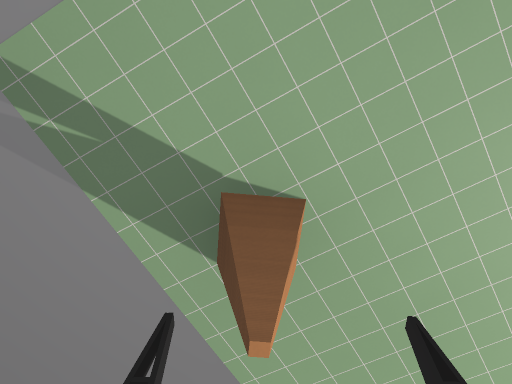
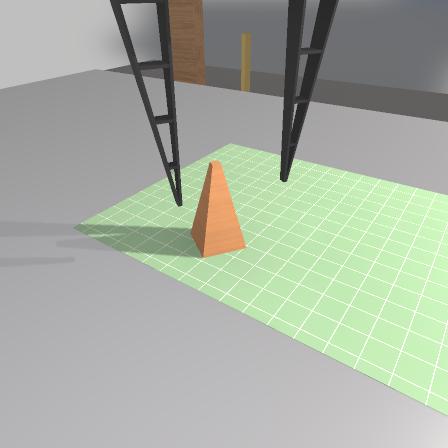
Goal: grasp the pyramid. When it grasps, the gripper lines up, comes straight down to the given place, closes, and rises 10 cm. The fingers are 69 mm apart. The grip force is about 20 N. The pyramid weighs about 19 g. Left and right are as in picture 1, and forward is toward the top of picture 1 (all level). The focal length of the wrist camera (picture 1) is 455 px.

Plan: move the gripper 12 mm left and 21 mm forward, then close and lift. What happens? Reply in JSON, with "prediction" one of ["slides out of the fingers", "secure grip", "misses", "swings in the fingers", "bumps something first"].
{"prediction": "misses"}

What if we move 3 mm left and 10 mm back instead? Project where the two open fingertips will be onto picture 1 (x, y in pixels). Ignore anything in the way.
[167, 344] and [391, 347]

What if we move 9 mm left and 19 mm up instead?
[125, 370] and [391, 374]

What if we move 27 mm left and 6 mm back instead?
[86, 333] and [313, 337]
